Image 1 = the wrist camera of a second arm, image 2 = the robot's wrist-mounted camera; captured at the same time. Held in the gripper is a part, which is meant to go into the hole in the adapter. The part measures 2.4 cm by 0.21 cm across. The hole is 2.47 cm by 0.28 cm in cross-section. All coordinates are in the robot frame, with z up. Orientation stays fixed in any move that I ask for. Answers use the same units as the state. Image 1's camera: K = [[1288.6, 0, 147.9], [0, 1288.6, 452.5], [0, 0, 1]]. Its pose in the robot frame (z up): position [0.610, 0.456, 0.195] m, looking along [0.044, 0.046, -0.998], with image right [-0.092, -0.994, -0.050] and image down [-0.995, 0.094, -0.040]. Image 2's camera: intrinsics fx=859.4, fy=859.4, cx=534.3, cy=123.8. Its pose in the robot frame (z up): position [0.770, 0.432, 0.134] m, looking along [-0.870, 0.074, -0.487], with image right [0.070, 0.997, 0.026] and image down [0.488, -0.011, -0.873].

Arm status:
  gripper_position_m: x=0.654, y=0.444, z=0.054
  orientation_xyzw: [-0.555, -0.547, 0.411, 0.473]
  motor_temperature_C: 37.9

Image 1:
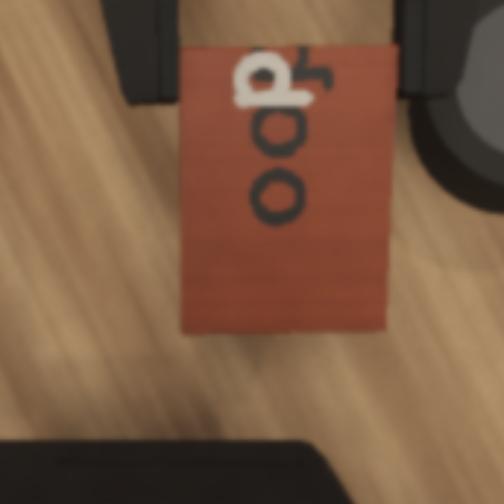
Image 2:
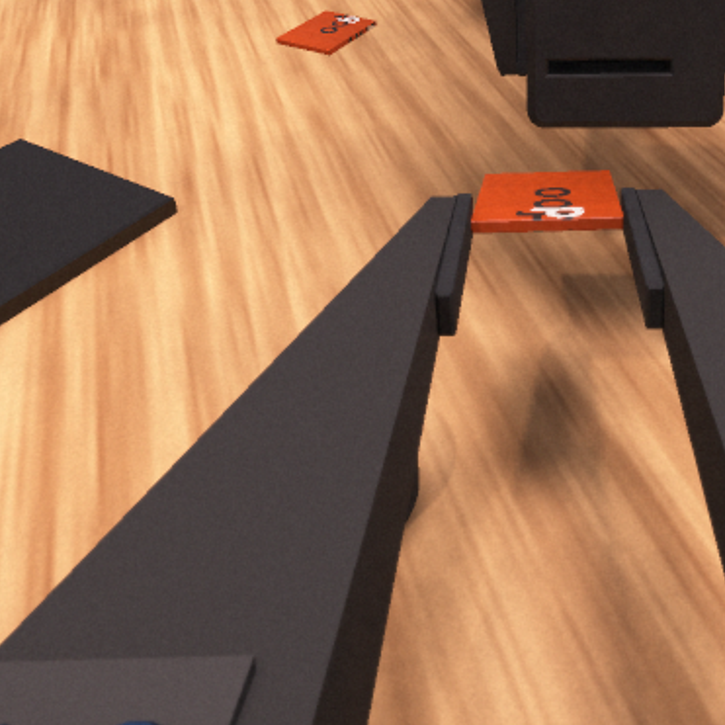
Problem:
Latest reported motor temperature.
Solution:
37.9 C

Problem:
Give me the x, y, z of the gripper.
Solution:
x=0.654, y=0.444, z=0.054
